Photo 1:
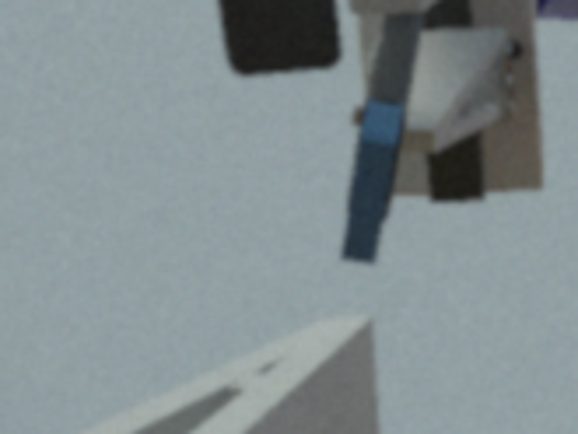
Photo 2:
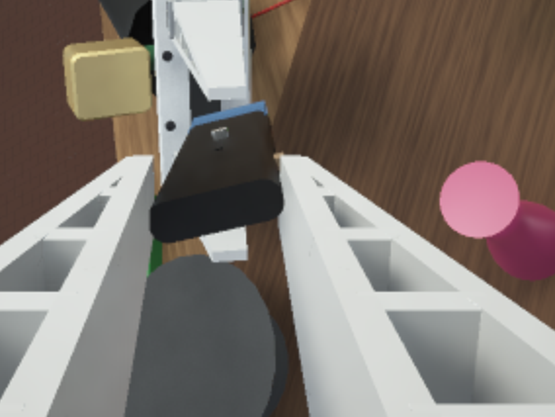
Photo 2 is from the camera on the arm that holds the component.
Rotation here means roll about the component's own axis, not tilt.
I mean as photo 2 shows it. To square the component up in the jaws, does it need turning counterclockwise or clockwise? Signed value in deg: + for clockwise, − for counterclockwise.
15

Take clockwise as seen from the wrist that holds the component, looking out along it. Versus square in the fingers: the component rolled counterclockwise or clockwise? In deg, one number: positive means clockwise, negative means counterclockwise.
-15
